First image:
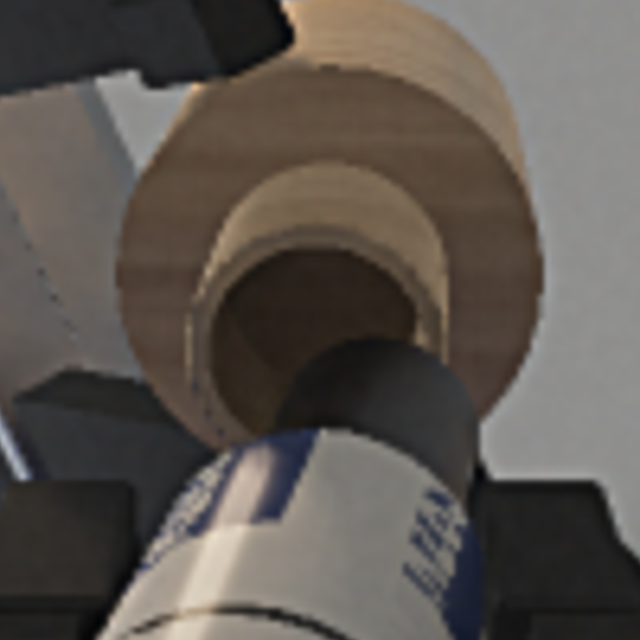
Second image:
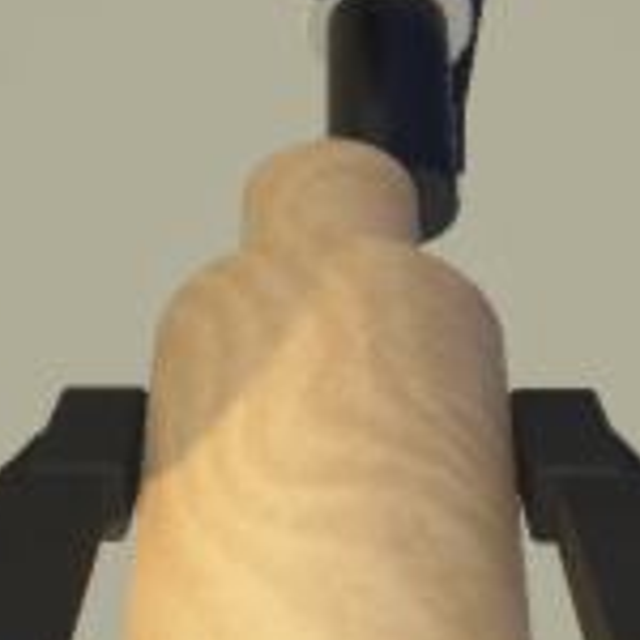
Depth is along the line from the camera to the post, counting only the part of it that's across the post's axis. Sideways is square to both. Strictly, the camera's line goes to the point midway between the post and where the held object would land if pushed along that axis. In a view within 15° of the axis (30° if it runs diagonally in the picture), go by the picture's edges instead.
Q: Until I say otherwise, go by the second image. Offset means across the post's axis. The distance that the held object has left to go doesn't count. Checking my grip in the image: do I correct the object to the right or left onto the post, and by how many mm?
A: Right, 7.1 mm

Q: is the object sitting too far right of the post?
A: no

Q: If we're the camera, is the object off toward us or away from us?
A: toward us

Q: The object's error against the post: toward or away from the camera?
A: Toward

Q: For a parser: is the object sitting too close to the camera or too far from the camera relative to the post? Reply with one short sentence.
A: It is too close to the camera.

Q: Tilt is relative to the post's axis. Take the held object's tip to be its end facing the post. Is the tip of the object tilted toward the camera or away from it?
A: away

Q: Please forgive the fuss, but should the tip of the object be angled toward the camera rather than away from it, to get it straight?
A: Yes
